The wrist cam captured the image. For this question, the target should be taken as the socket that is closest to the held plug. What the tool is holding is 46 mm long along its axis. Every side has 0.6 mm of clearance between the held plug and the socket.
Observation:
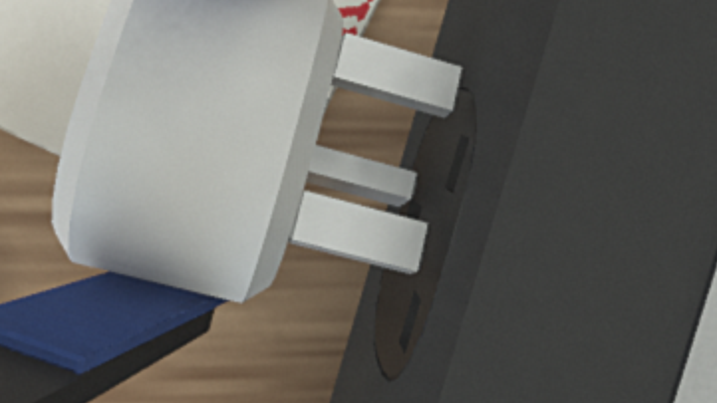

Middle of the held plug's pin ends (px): [422, 182]
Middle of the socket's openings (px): [420, 228]
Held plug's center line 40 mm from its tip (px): [144, 106]
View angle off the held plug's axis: 79 degrees
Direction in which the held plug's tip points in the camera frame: [0.95, 0.27, 0.16]
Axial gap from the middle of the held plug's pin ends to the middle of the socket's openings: 1.4 mm
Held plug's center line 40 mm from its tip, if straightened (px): [144, 105]
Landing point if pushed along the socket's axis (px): [431, 184]

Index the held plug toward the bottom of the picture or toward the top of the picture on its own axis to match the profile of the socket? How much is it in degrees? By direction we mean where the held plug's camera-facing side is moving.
Down, 19 degrees

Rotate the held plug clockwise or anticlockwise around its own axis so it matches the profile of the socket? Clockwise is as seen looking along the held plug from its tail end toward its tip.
Clockwise

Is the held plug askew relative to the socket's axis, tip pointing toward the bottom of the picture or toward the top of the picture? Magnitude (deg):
0 degrees

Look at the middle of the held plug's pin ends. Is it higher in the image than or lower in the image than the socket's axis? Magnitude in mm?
Higher, 6.5 mm

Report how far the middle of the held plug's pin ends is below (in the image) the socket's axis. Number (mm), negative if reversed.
-6.5

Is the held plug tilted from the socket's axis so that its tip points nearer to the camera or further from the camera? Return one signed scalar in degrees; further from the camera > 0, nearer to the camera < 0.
-1
